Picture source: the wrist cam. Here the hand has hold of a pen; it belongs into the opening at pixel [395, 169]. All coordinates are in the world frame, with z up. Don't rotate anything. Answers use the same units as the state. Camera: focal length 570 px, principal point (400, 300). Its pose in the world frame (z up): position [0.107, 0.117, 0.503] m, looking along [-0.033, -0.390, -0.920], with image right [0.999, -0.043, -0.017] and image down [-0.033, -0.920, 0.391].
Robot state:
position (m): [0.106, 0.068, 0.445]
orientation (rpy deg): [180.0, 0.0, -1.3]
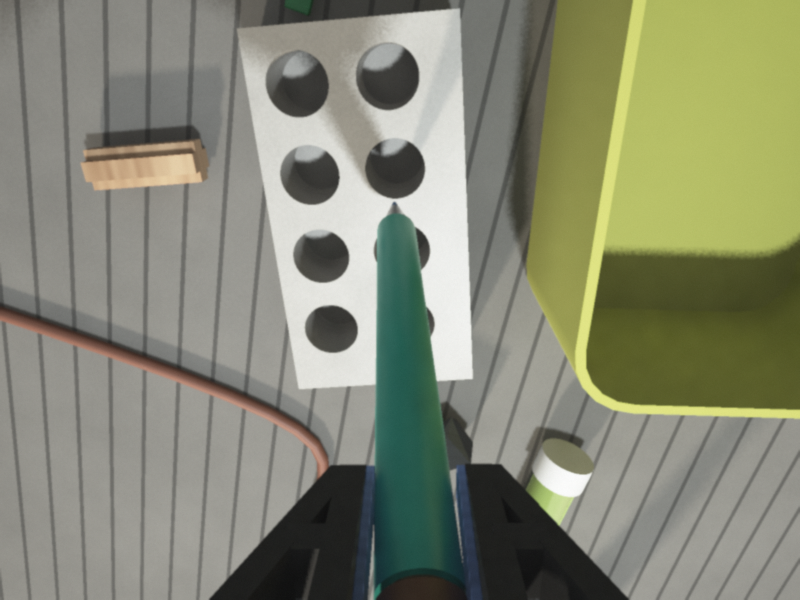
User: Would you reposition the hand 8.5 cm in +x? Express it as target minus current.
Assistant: [0.085, 0.000, 0.000]
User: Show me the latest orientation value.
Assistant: [180.0, 0.0, -1.3]
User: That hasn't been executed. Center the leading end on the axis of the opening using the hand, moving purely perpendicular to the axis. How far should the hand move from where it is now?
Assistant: [0.001, 0.009, 0.000]
